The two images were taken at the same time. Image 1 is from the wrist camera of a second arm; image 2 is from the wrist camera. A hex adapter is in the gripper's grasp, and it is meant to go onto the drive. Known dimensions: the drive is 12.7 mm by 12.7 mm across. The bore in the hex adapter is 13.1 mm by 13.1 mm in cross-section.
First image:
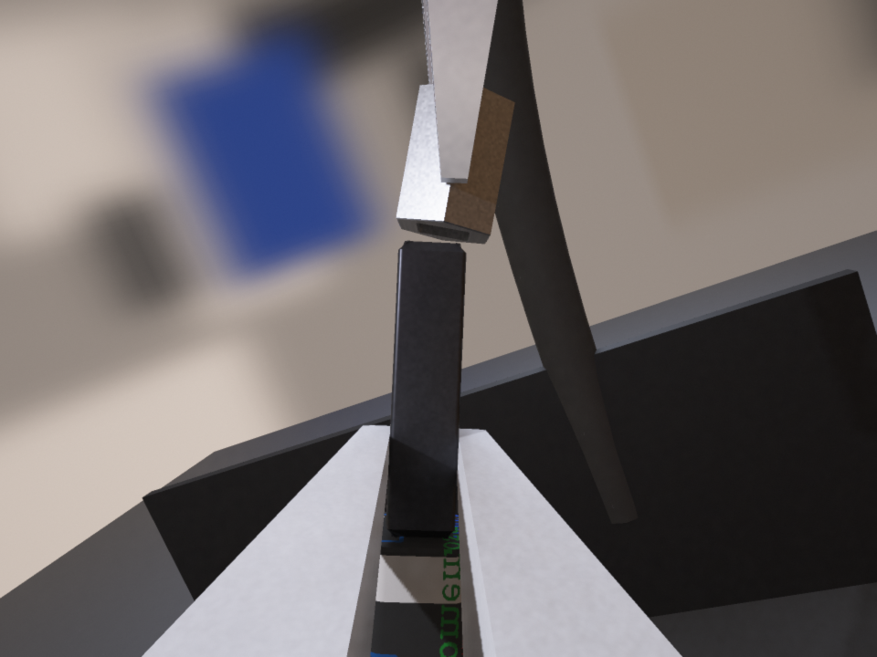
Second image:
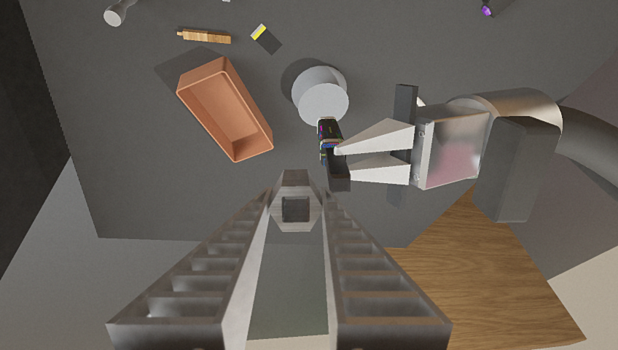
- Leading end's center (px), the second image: [296, 188]
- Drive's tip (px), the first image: [432, 246]
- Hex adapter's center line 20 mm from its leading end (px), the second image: [295, 200]
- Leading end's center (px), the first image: [443, 232]
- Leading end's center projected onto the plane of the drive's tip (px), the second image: [296, 182]
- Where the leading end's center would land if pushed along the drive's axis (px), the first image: [441, 266]
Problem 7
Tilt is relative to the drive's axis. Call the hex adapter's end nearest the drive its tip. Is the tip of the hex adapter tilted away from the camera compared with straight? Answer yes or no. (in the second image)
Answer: yes
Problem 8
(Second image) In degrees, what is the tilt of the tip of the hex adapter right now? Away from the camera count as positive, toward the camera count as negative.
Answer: +8°
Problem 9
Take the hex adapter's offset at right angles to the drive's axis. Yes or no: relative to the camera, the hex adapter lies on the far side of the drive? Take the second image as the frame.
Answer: No
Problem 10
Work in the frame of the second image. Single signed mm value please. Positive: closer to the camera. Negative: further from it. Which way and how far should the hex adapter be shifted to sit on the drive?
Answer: -4.0
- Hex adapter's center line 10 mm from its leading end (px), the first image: [450, 192]
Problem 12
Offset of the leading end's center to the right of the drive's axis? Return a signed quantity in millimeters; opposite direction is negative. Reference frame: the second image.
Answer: -26.1
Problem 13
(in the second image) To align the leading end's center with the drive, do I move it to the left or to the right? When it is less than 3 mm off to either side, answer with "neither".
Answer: Right
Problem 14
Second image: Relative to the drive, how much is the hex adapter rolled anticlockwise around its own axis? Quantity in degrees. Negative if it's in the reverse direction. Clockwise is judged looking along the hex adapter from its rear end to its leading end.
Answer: -2
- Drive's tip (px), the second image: [340, 185]
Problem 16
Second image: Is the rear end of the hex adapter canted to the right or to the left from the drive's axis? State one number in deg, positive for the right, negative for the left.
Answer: +3
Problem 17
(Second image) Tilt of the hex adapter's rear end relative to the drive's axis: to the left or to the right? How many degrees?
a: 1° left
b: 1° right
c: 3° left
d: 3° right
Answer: d
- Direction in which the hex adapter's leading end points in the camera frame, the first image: [-0.18, 0.98, 0.01]
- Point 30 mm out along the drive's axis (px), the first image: [438, 95]
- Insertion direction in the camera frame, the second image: [0.00, -0.40, 0.92]
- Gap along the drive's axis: 8.6 mm
